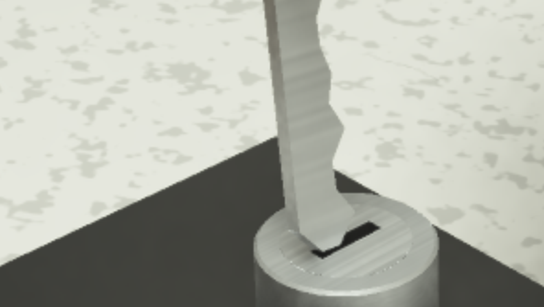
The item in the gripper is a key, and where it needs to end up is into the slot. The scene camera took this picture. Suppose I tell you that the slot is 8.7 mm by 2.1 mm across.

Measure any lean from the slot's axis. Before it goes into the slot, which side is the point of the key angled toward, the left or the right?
It's angled toward the right.
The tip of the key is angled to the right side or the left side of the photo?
It is angled to the right side.
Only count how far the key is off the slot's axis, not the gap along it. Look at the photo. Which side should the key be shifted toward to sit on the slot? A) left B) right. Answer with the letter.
B
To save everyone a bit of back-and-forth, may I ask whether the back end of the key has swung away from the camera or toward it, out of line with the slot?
Away
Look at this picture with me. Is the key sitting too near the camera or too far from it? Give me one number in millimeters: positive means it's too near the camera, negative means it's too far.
+2.0 mm
